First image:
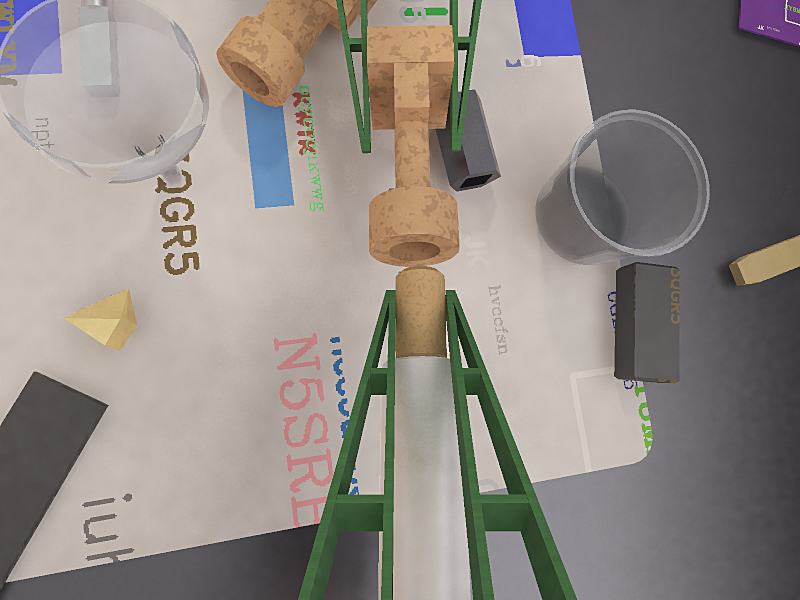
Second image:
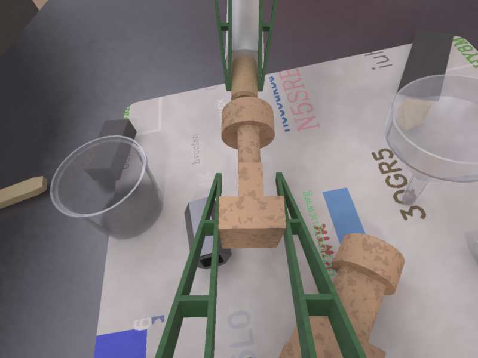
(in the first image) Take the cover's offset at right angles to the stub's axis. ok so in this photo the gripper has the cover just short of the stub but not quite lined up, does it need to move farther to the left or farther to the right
farther to the right
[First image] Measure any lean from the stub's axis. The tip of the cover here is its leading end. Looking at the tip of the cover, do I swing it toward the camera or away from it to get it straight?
Toward
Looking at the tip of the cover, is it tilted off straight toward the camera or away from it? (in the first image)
Away
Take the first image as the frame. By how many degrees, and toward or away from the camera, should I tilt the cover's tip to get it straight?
2 degrees, toward the camera.
